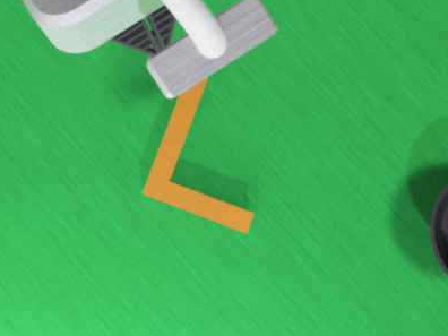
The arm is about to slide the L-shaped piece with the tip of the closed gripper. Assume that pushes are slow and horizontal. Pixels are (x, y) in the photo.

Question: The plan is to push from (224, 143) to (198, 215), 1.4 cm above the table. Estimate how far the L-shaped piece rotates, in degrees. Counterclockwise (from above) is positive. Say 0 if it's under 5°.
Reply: -8
